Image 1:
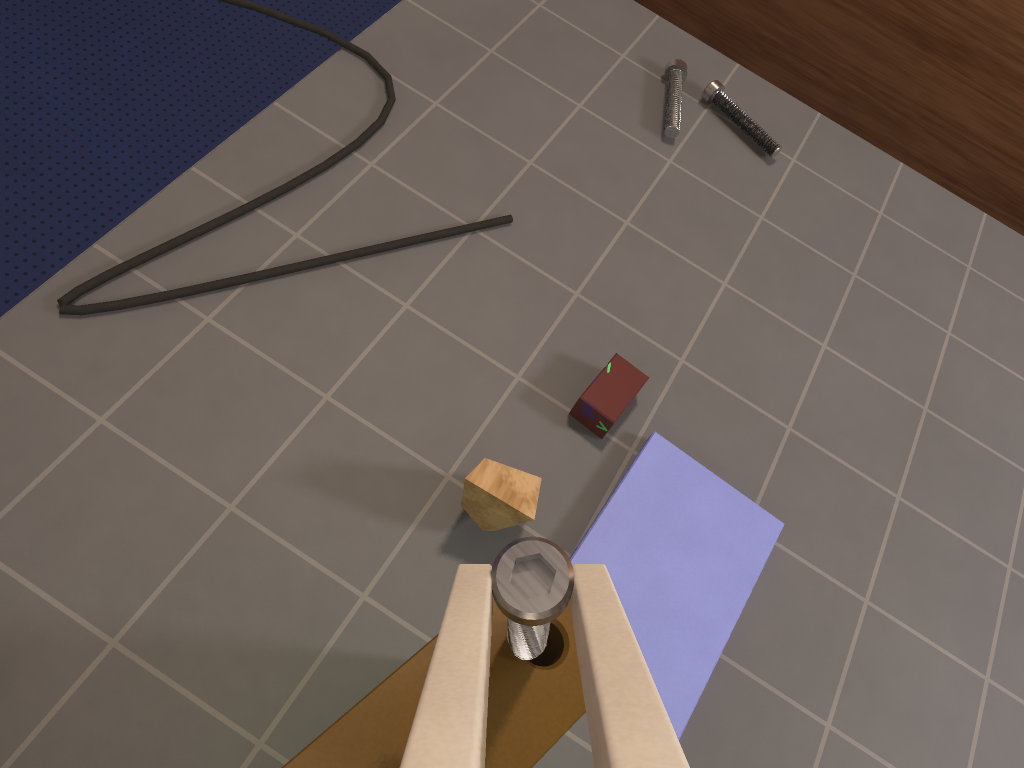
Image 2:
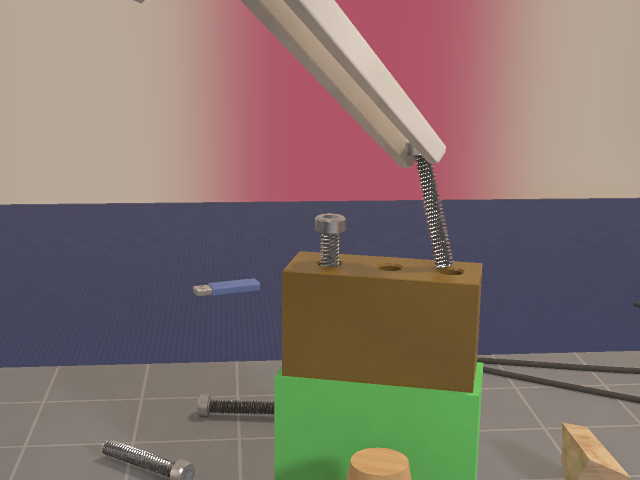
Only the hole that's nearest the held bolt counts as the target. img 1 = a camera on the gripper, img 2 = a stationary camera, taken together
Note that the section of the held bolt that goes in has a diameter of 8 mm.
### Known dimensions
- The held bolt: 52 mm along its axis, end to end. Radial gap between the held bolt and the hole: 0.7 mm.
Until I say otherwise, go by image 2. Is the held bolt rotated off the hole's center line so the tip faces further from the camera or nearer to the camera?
Nearer

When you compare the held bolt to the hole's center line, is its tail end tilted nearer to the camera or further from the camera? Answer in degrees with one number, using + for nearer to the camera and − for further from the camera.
-8

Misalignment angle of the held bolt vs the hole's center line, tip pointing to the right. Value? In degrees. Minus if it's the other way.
14

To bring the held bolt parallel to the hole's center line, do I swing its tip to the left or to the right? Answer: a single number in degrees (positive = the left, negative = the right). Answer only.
14

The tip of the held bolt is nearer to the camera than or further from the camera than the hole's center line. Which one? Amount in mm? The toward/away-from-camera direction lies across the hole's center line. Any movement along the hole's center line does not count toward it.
2.6 mm further

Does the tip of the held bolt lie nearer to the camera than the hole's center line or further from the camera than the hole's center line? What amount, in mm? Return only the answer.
2.6 mm further

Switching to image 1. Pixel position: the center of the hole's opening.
(543,641)

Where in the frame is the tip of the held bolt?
(527,640)

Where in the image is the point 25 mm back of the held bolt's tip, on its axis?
(529,614)

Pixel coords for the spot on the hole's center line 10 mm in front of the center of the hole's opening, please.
(558,628)

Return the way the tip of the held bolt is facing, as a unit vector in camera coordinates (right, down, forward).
[0.00, 0.44, 0.90]

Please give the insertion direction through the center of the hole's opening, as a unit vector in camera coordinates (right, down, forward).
[-0.26, 0.50, 0.83]

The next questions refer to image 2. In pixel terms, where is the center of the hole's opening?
(451,271)

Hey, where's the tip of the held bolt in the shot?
(444,266)

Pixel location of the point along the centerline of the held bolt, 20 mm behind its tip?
(435,218)

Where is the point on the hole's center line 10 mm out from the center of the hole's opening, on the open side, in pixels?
(452,247)

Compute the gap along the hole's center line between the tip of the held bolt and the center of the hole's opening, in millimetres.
1.1

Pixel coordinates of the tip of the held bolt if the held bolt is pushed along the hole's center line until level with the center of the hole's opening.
(444,269)

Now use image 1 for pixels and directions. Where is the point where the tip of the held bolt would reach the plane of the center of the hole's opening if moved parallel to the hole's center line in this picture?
(525,641)
